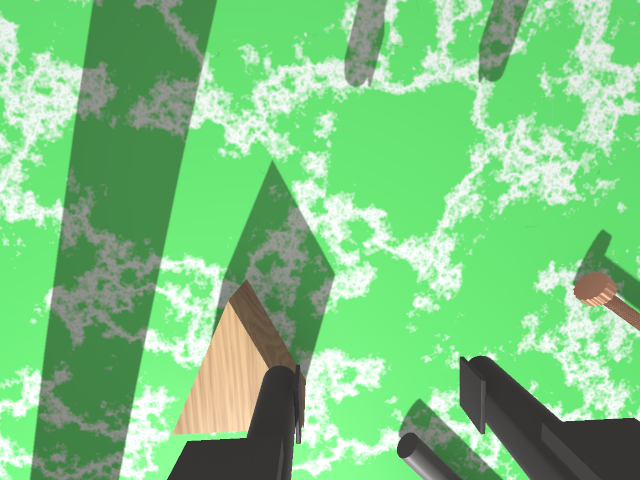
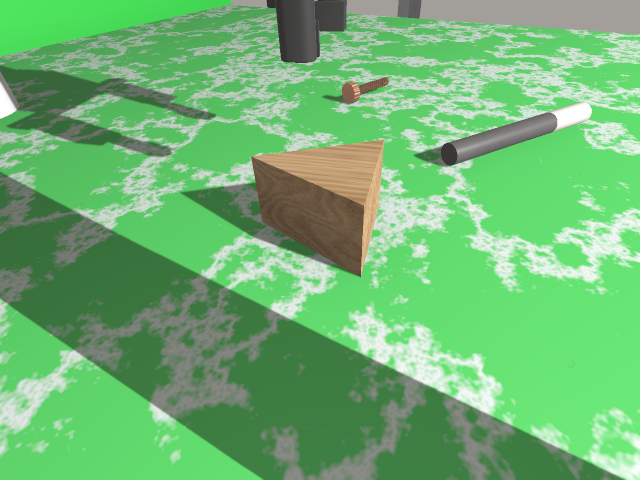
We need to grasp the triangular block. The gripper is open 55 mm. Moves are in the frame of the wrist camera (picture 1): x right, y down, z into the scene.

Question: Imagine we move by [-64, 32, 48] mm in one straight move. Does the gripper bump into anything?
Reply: Yes
